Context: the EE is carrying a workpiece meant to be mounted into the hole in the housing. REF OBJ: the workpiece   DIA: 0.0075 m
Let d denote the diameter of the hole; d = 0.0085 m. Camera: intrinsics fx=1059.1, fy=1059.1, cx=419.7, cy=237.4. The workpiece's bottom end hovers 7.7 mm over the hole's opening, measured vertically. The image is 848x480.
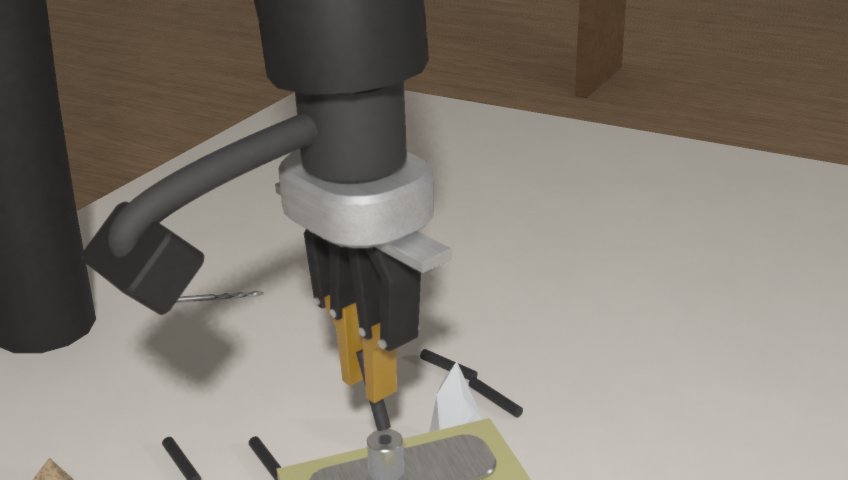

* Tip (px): x=384, y=428
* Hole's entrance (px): x=384, y=439
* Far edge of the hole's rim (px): x=384, y=434
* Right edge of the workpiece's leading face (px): x=390, y=426
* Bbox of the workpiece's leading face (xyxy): [377, 425, 390, 430]
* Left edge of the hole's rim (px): x=376, y=439
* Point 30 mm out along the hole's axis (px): x=382, y=393
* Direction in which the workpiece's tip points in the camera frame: [0.25, 0.96, 0.15]
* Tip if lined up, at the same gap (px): x=384, y=427
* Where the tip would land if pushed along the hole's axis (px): x=384, y=439
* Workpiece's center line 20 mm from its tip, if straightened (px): x=382, y=396

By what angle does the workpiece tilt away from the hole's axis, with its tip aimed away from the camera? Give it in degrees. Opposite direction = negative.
-20

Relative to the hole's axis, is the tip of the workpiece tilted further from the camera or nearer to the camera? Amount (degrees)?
20° nearer

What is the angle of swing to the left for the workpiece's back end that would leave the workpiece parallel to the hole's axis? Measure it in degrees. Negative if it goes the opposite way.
-12

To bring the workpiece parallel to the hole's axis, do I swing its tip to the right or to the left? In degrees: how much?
12° left
